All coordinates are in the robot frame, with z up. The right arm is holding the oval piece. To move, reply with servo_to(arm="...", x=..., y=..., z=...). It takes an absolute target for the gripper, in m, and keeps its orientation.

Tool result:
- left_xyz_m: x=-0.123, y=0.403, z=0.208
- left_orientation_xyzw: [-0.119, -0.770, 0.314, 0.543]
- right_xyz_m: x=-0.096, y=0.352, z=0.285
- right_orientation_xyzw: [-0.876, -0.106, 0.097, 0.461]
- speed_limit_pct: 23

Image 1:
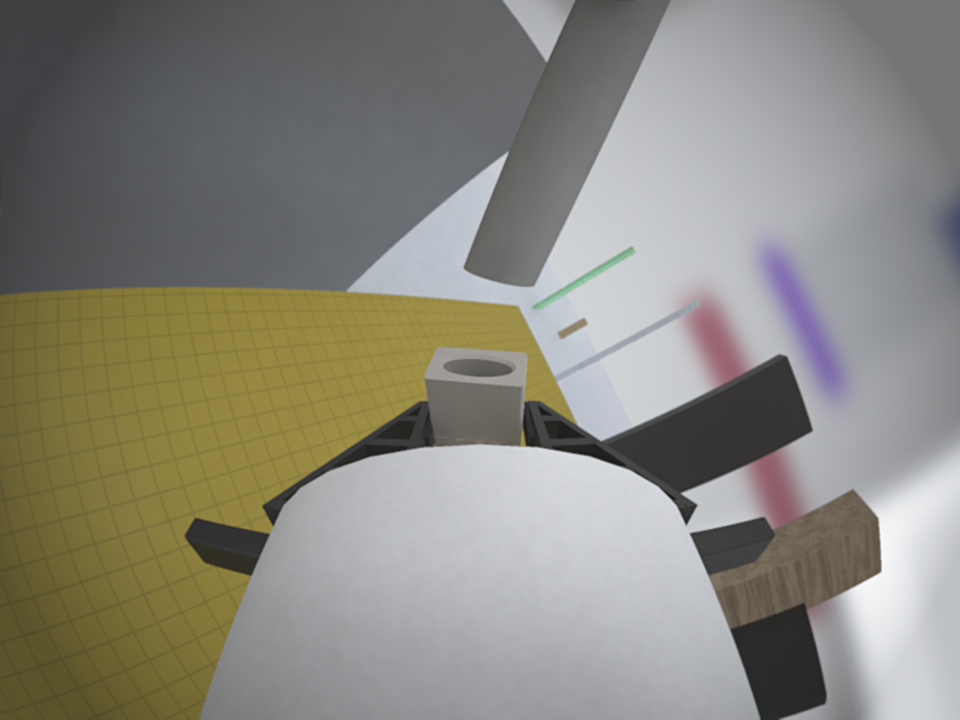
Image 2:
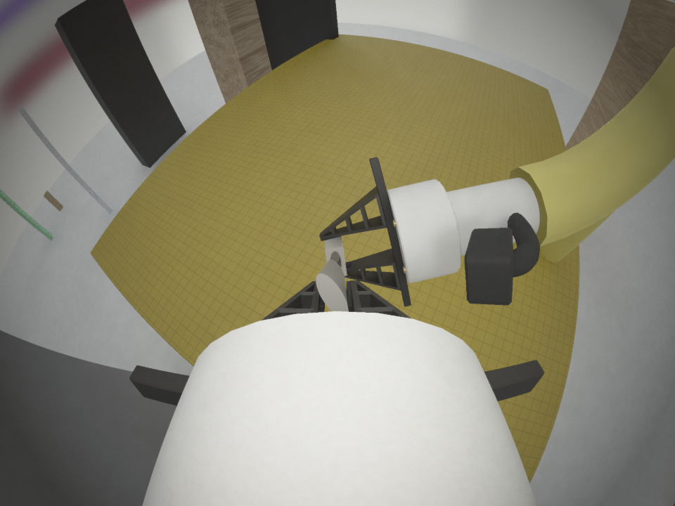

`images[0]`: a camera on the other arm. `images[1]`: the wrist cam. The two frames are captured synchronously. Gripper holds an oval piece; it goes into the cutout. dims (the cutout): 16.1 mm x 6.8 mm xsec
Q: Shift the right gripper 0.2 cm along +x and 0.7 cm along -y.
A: servo_to(arm="right", x=-0.094, y=0.345, z=0.285)
